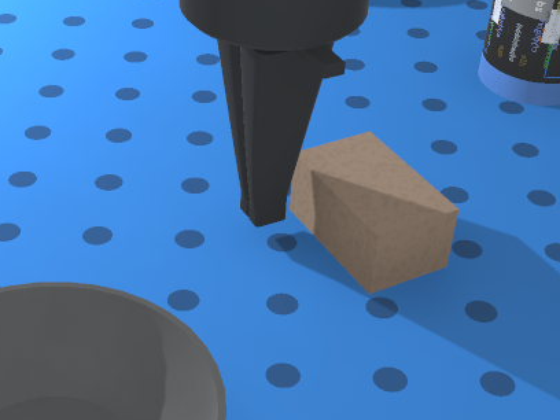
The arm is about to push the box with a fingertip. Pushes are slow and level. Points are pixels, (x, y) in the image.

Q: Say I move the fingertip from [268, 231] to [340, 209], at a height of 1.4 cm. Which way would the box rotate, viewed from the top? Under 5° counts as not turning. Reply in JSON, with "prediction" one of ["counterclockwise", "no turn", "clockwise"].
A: {"prediction": "clockwise"}
